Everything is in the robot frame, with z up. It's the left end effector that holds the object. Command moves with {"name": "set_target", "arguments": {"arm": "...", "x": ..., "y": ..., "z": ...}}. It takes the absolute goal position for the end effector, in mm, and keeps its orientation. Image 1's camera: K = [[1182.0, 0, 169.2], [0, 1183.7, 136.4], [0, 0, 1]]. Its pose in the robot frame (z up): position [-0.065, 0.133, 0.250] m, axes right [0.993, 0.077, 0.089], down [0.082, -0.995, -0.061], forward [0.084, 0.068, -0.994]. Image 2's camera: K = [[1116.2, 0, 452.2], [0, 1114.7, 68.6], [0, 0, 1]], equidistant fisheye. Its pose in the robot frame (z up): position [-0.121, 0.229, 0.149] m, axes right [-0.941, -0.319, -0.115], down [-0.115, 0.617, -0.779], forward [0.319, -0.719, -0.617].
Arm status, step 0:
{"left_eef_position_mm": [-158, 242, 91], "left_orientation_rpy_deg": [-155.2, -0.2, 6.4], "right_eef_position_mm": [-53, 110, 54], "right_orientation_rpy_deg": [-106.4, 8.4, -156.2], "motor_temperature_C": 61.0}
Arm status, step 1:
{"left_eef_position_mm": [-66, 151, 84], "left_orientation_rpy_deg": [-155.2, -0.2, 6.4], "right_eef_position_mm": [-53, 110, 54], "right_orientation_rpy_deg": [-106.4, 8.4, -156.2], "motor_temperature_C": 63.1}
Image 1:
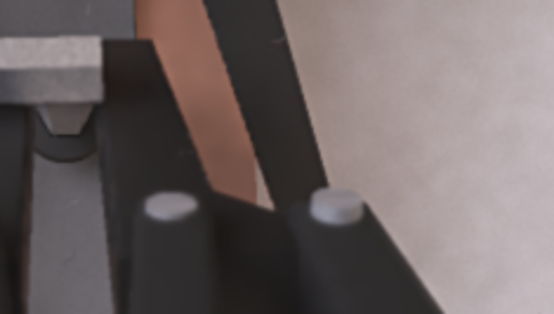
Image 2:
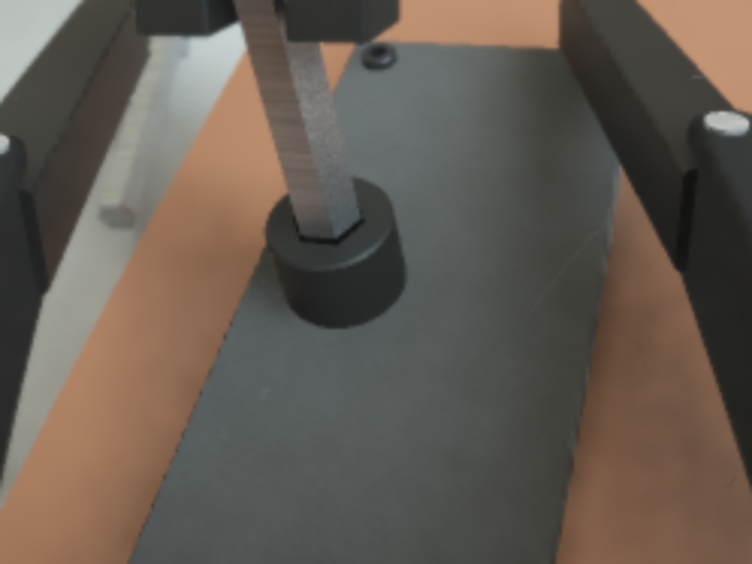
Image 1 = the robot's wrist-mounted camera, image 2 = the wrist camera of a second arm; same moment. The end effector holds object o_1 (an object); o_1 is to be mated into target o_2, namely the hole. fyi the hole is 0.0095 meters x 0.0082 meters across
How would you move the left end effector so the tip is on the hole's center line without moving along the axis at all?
{"name": "set_target", "arguments": {"arm": "left", "x": -66, "y": 151, "z": 84}}
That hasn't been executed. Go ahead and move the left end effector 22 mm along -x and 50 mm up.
{"name": "set_target", "arguments": {"arm": "left", "x": -88, "y": 151, "z": 134}}
